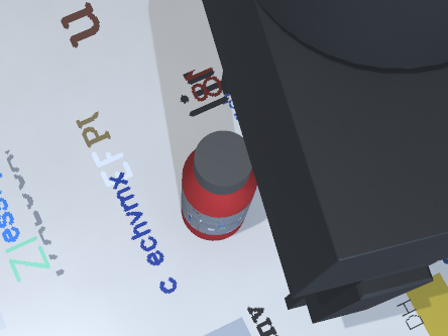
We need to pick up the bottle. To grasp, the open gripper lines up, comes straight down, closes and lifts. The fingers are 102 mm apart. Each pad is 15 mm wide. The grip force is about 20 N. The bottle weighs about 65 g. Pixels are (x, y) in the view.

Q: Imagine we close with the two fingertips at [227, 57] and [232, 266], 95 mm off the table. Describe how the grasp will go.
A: The fingers miss it, and close on air.
